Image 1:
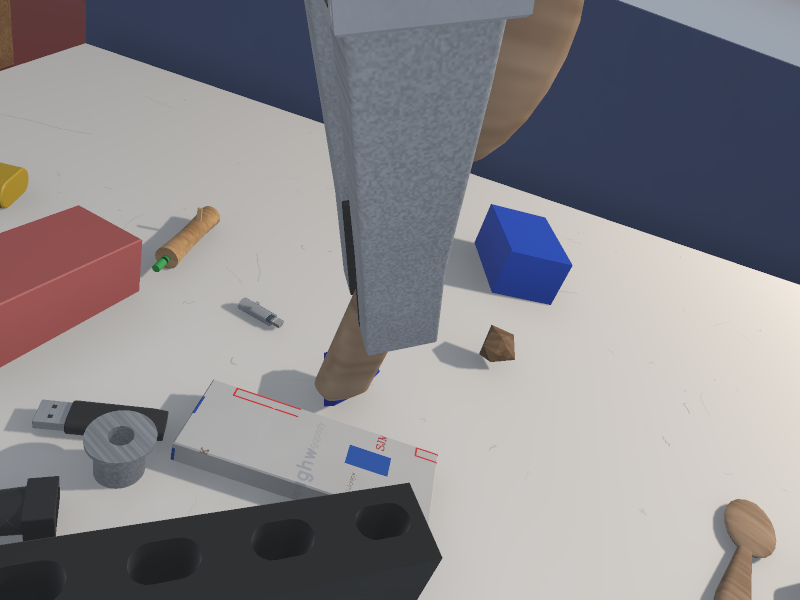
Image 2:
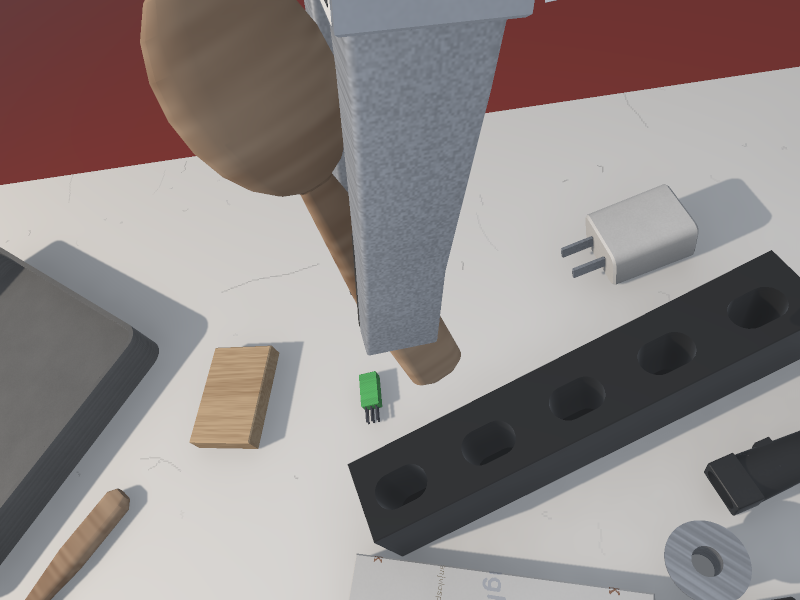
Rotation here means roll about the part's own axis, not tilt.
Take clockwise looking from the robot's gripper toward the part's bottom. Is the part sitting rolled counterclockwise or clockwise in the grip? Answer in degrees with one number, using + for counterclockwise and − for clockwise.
11
